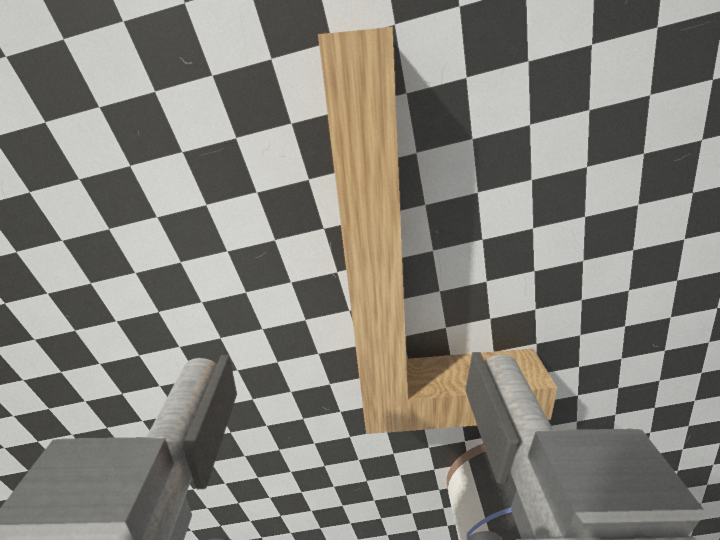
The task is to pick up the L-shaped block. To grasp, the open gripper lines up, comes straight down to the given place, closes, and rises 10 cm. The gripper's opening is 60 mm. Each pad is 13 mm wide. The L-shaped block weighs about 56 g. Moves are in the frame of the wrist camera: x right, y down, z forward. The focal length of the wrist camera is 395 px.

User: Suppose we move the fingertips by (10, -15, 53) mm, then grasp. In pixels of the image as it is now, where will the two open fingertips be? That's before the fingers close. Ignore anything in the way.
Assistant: (303, 298) and (457, 297)

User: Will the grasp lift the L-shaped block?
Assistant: Yes
